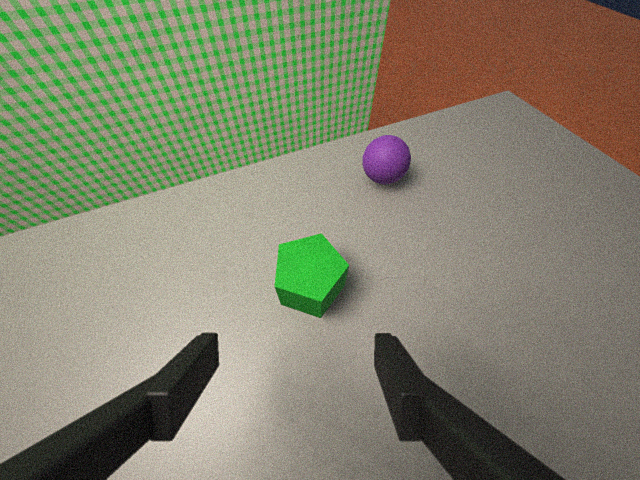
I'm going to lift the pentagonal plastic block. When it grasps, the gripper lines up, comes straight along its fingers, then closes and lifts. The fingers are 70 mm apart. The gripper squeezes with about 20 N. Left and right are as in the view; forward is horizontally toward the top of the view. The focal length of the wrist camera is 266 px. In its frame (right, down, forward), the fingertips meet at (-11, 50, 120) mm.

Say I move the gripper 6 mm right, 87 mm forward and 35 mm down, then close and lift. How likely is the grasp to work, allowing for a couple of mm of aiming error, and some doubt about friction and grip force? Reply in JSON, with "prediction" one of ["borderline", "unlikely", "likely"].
{"prediction": "unlikely"}

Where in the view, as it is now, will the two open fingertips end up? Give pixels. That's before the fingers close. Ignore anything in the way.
(266, 233) and (361, 233)
